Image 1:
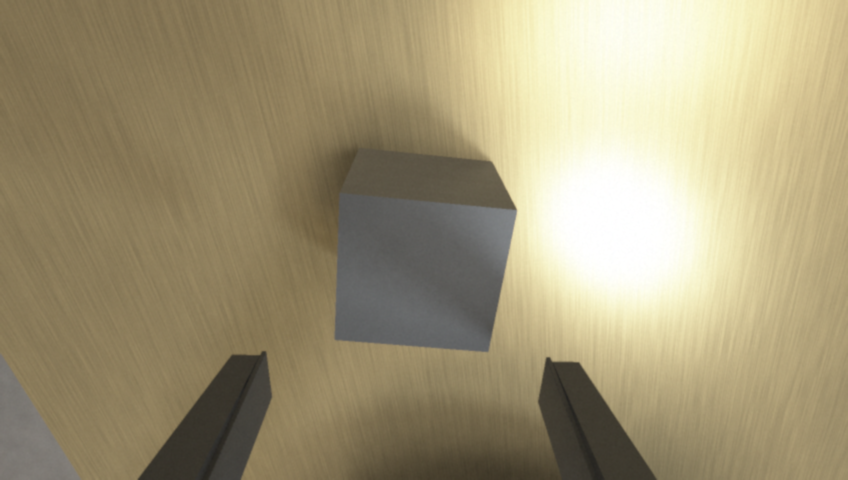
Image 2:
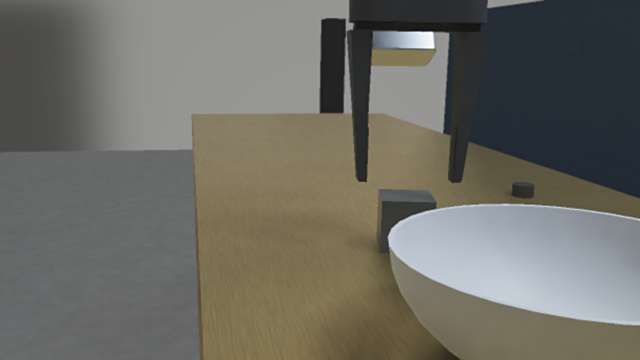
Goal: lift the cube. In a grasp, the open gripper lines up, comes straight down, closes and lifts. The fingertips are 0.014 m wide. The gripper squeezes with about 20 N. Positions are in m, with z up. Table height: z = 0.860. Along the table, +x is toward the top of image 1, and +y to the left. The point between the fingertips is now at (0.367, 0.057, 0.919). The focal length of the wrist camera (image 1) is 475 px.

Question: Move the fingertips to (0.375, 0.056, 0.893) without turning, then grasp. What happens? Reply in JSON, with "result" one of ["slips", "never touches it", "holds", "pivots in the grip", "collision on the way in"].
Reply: {"result": "holds"}

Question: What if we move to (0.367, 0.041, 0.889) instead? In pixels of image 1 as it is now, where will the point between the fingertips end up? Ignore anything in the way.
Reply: (461, 308)
